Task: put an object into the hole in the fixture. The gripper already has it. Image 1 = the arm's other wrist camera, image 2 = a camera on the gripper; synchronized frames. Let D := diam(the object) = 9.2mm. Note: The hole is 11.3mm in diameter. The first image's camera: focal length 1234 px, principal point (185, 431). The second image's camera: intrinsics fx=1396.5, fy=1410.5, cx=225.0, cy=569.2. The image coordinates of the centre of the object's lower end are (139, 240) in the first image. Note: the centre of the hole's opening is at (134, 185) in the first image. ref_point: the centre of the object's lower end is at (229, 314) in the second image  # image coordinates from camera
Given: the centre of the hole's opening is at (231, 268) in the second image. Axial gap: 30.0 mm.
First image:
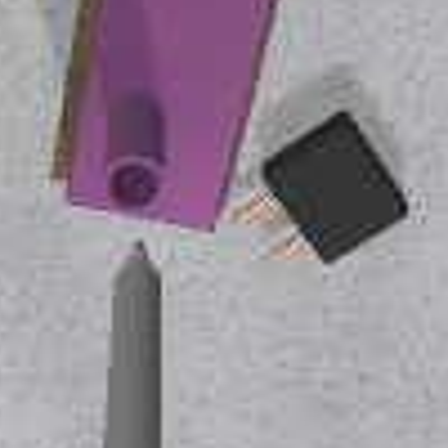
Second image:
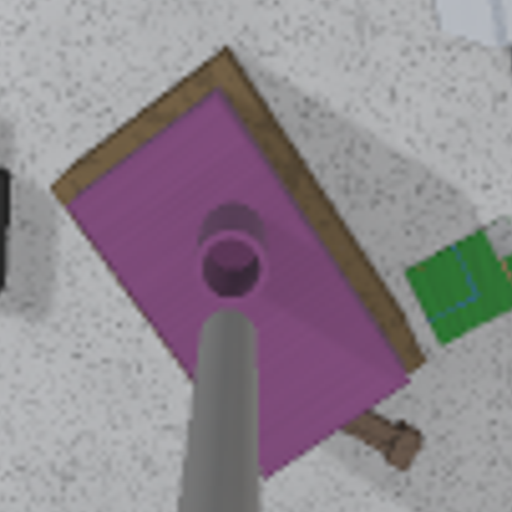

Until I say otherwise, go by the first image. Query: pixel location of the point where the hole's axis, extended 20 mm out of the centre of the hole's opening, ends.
(132, 226)
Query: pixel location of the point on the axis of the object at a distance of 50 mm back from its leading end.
(134, 375)
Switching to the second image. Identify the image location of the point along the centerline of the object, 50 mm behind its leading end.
(225, 391)
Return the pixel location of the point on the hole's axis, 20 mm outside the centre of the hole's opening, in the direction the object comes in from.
(229, 289)
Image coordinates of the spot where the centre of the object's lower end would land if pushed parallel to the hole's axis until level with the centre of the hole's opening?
(231, 281)
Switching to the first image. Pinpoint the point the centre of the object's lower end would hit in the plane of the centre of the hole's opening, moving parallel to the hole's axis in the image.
(141, 178)
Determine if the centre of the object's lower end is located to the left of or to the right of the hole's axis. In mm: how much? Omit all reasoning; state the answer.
Right, 1.6 mm
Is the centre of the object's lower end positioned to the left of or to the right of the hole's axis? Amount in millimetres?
Right, 1.6 mm
